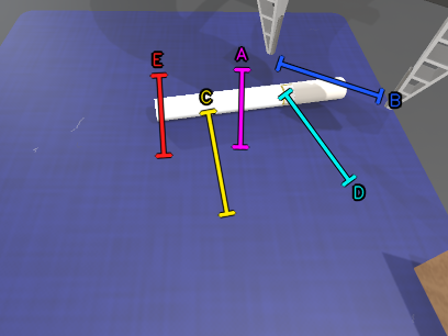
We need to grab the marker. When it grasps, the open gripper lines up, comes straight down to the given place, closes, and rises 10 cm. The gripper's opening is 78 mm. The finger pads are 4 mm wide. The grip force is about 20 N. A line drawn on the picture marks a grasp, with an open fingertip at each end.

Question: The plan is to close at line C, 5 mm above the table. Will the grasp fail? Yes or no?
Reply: Yes
